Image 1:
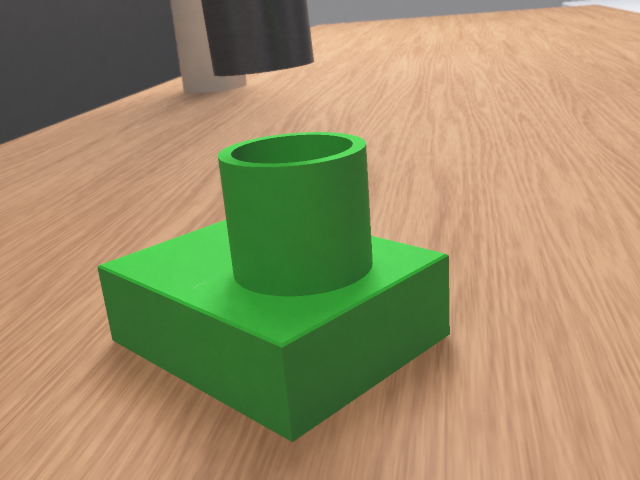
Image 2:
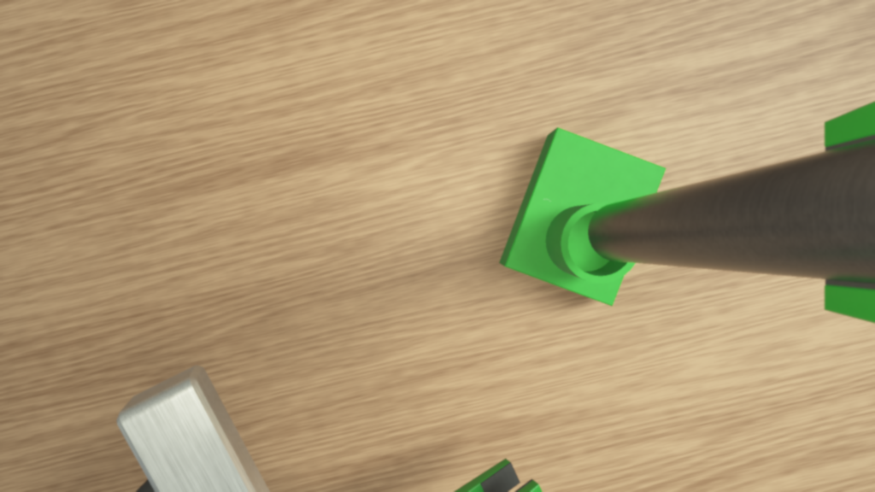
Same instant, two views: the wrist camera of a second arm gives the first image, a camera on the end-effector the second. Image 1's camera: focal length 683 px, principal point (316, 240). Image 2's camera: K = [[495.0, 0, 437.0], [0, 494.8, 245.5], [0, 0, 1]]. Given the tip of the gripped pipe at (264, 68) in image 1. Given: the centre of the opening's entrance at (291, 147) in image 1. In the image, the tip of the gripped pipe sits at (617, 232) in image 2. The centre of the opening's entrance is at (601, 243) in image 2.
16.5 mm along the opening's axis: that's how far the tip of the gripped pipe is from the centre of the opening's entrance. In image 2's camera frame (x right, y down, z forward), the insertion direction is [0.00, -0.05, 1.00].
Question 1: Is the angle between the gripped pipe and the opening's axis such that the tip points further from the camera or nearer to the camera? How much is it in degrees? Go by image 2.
0.4° further

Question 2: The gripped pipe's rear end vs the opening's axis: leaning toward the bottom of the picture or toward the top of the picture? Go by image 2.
up
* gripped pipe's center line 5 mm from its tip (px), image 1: (260, 42)
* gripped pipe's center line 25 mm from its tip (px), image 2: (647, 229)
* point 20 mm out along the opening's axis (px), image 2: (620, 245)
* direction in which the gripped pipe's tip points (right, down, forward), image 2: [0.00, 0.00, 1.00]
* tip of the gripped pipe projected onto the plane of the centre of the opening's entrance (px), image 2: (601, 231)
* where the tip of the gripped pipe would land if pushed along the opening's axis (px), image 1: (272, 147)

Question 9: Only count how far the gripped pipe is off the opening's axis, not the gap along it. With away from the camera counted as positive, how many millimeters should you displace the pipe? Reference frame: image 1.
-2.2 mm

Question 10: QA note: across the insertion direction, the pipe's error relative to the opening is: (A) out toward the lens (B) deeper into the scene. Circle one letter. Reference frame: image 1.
B
